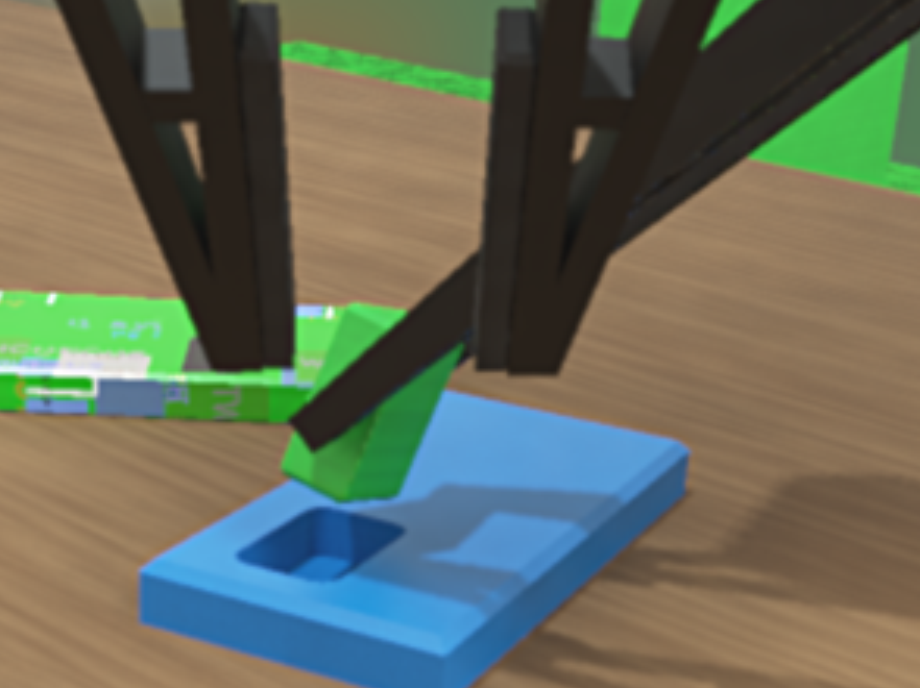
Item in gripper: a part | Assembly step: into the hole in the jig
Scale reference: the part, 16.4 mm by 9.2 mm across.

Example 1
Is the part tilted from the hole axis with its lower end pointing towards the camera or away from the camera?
Towards

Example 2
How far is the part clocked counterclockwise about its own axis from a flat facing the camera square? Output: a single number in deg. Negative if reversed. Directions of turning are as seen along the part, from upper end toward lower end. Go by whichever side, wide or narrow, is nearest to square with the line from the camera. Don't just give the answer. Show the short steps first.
Across its lower end, its midline runs from (311, 473) to (366, 502)
Square to the camera, that would run from (308, 475) to (369, 500)
So it's rolled about 23° clockwise
So: -23

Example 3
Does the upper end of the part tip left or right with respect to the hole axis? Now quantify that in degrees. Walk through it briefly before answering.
Lower end at (338, 488)
10 mm back along its center line: (370, 411)
If it were straight, that would be at (341, 408)
The difference has a component of 29.1 px right
At about 8.48 px/mm, that's 29.1 / 8.48 = 3.4 mm
Its upper end leans asin(3.4 / 10) = 20° that way, so its lower end points left
So: Right, 20 degrees
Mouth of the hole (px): (322, 542)
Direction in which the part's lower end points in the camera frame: [-0.39, 0.88, 0.26]
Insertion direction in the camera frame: [-0.06, 0.90, 0.43]
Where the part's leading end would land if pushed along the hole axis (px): (336, 542)
